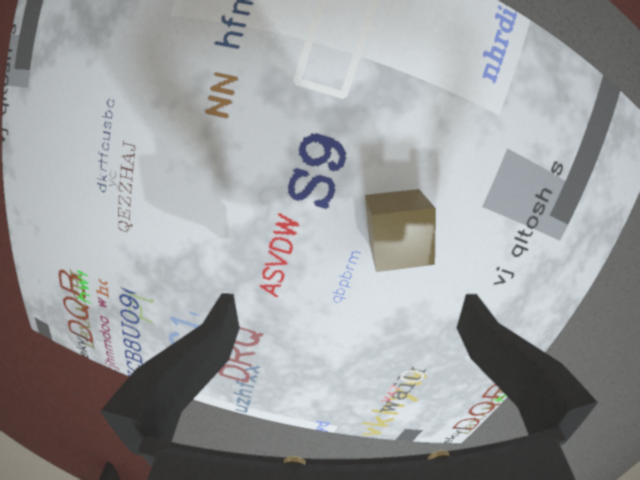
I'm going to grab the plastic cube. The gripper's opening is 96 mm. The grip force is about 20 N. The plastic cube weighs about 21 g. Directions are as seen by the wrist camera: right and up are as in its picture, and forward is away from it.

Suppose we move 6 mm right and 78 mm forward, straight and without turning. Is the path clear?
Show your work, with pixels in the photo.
Path of the gripper's tip: (351, 314) to (348, 287)
Height above the table: 53 mm to -18 mm
After 58 mm, a finger hits the table at (439, 278).
Answer: No.
